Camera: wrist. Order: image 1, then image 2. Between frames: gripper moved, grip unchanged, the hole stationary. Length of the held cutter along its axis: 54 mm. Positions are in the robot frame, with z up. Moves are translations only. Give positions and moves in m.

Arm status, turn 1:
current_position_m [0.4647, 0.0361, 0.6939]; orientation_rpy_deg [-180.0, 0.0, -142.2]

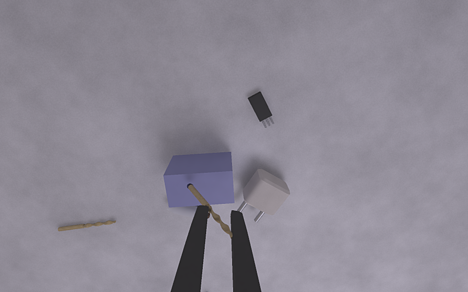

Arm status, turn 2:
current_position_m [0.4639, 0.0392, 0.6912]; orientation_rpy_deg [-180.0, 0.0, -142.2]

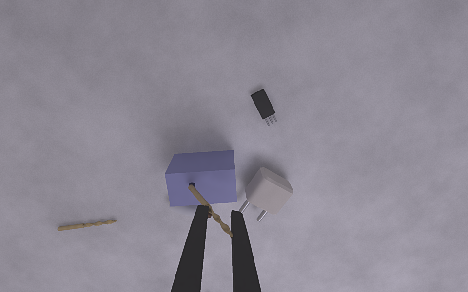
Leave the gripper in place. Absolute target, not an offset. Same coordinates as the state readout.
[0.4639, 0.0392, 0.6912]
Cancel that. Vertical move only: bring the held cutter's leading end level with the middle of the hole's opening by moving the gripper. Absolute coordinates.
[0.4639, 0.0392, 0.6887]
